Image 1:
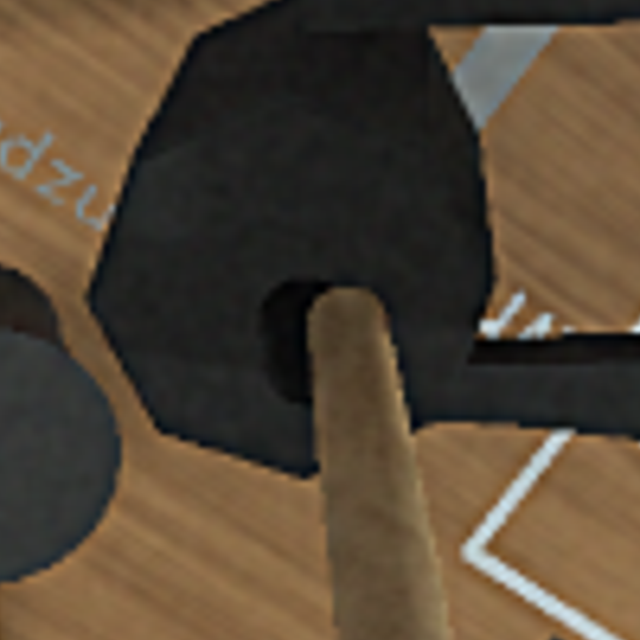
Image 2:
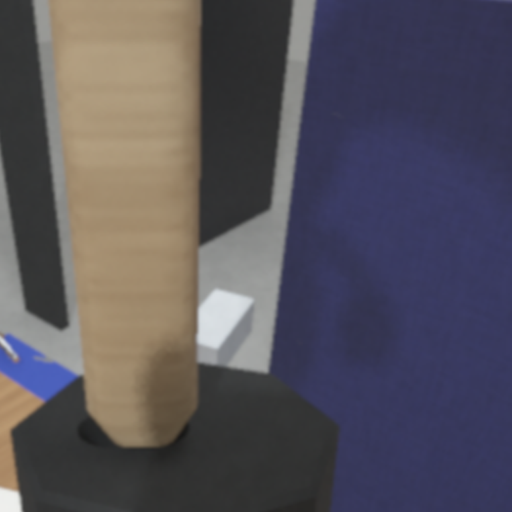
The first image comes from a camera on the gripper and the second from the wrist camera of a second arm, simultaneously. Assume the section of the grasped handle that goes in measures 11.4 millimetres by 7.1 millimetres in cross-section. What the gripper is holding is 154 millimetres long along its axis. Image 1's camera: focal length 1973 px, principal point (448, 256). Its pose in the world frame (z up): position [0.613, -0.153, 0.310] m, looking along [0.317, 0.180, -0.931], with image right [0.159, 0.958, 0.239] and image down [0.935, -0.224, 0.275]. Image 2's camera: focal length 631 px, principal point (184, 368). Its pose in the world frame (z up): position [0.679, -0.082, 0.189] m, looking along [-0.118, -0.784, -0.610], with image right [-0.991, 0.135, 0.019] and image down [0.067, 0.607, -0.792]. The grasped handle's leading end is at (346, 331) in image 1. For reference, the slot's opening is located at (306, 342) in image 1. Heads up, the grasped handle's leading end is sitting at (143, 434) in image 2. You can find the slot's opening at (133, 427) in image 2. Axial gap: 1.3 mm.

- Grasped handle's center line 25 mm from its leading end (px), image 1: (362, 439)
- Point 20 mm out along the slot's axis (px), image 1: (293, 427)
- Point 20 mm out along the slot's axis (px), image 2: (126, 253)
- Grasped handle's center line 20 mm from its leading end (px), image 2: (135, 254)
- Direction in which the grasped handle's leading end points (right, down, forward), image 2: [0.00, 0.87, 0.49]
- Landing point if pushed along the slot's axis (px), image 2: (144, 445)
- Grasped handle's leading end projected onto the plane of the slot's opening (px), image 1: (346, 326)

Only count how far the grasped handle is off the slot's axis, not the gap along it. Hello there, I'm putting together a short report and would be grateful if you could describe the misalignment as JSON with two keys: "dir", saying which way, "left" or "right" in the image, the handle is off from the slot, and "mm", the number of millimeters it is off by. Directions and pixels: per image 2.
{"dir": "right", "mm": 1}

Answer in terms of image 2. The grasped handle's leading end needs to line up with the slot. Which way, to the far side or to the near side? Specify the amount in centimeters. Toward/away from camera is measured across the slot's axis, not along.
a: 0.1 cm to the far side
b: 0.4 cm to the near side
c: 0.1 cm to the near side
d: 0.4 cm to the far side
d

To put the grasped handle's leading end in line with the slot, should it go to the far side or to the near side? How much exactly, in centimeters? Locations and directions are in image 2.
Far side, 0.4 cm

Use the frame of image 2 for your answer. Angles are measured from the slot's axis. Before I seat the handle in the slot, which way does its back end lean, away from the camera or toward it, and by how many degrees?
Toward the camera, by 5 degrees.

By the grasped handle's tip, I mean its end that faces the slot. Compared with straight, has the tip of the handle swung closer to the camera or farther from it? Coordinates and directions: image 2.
farther

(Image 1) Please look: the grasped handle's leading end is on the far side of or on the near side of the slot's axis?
Near side

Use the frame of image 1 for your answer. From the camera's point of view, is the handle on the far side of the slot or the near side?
The near side
